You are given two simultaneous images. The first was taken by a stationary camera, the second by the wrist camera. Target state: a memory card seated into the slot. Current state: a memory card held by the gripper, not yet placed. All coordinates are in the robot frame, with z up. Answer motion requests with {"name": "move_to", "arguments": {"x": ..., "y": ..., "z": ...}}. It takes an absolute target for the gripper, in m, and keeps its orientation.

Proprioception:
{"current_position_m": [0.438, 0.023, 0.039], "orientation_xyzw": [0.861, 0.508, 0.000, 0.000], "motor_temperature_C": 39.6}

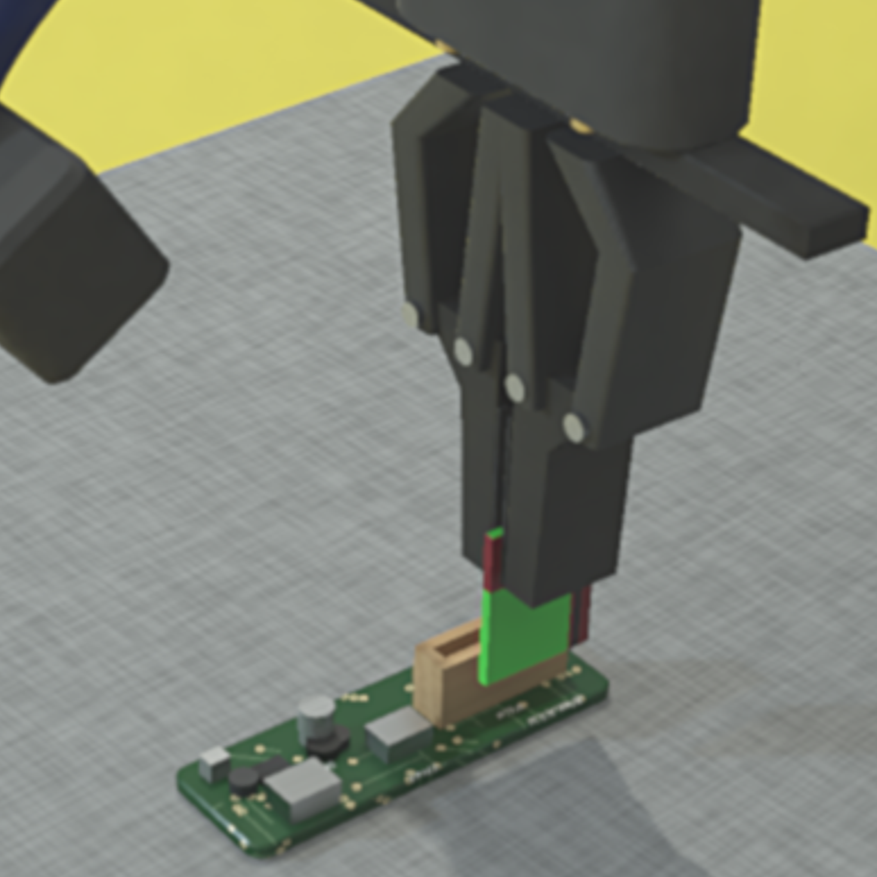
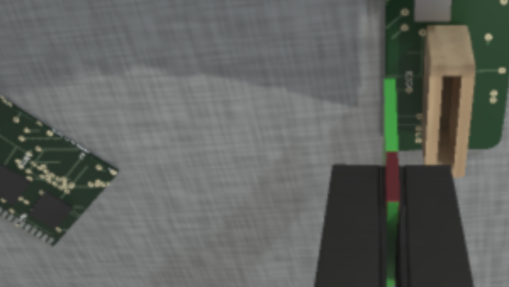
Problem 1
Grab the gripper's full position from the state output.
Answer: [0.438, 0.023, 0.039]
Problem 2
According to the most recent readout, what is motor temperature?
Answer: 39.6 C
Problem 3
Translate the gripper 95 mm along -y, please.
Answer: {"name": "move_to", "arguments": {"x": 0.438, "y": -0.072, "z": 0.039}}
